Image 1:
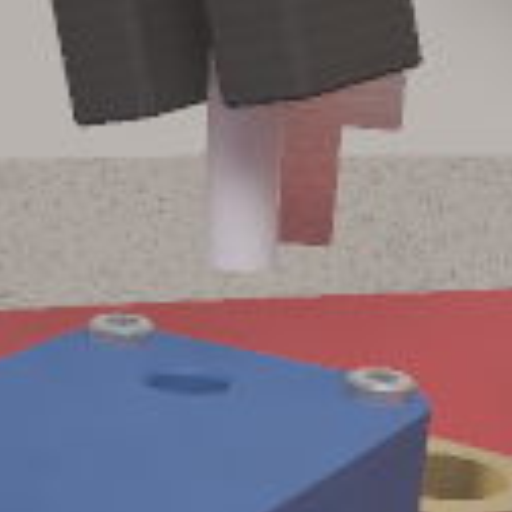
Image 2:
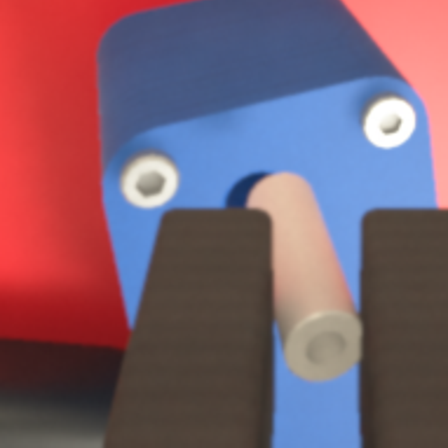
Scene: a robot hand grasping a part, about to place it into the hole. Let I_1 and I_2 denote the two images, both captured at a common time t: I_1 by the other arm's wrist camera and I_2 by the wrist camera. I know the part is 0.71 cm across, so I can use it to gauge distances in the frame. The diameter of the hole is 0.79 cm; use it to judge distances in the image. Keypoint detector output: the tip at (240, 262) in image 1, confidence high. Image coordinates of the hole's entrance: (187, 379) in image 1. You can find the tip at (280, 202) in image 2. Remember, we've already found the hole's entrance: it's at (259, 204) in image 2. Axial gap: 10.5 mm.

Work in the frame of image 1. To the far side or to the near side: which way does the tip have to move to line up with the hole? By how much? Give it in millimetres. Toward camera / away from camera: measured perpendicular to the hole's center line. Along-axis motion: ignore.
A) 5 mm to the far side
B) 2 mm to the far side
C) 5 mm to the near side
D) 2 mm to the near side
C
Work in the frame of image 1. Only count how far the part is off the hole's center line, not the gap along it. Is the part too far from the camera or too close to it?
Too far from the camera, by 5 mm.
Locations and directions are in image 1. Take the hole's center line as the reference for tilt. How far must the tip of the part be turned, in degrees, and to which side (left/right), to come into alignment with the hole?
2.5 degrees, left
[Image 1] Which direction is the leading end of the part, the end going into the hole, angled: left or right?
right
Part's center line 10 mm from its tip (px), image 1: (243, 160)
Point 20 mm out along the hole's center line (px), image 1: (202, 173)
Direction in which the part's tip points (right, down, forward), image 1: [-0.03, 0.93, 0.38]
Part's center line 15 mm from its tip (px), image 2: (310, 300)
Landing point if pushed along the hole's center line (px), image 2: (261, 152)
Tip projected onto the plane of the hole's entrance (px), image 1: (231, 366)
